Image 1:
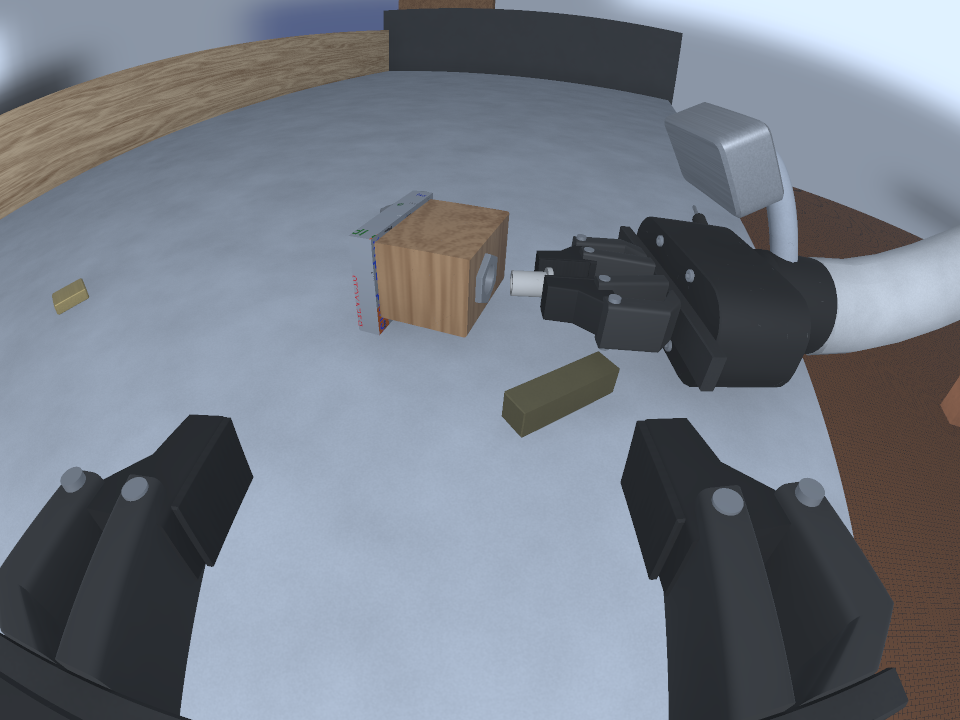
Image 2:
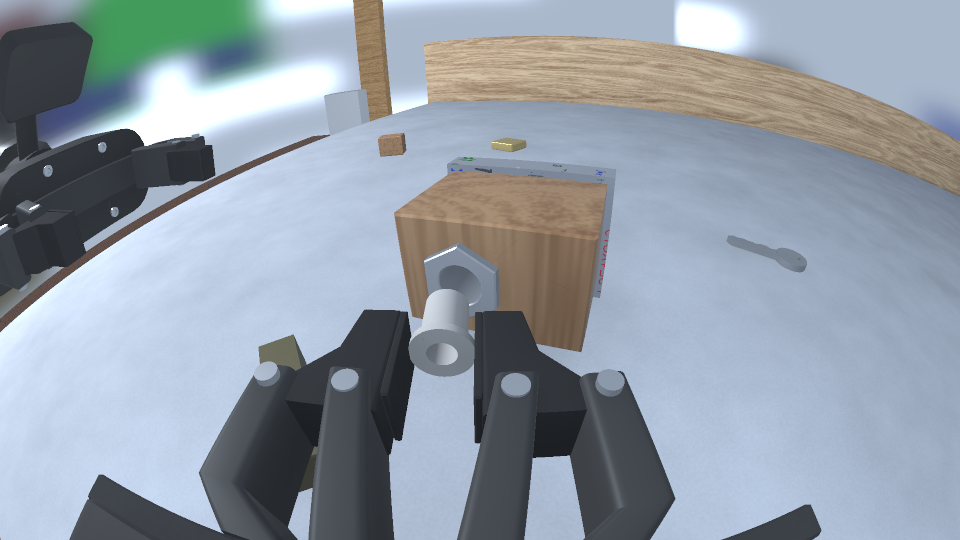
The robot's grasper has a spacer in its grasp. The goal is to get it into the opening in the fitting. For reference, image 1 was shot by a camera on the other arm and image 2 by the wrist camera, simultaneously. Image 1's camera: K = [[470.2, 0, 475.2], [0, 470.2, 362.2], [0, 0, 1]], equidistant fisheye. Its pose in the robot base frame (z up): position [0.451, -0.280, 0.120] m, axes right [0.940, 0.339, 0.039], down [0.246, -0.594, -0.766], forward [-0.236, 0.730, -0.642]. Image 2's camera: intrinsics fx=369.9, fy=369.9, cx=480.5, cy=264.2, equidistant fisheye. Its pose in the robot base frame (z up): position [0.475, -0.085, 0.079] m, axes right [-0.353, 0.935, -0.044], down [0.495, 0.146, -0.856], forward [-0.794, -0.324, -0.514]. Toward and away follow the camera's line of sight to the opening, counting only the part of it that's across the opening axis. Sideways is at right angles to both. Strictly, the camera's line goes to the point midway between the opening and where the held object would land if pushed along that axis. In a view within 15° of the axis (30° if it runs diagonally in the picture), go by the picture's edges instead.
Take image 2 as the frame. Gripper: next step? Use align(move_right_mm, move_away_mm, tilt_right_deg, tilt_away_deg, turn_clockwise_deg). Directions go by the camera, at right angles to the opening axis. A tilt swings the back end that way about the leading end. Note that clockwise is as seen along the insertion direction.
align(-0.6, 0.5, -18, 11, 0)
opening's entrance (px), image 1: x=489, y=279
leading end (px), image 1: x=511, y=283
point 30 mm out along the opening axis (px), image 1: x=561, y=295
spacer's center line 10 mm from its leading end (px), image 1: x=535, y=284
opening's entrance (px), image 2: x=459, y=286
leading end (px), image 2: x=447, y=306
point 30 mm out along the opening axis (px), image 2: x=400, y=365
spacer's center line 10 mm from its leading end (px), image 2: x=444, y=334
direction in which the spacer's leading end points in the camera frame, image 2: [0.00, -0.52, 0.85]
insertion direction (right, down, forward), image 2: [0.35, -0.50, 0.79]
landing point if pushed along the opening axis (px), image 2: x=462, y=286
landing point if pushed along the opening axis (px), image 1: x=490, y=278
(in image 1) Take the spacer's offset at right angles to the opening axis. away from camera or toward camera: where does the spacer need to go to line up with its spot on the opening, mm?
toward camera, 0.6 mm
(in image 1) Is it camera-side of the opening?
No.
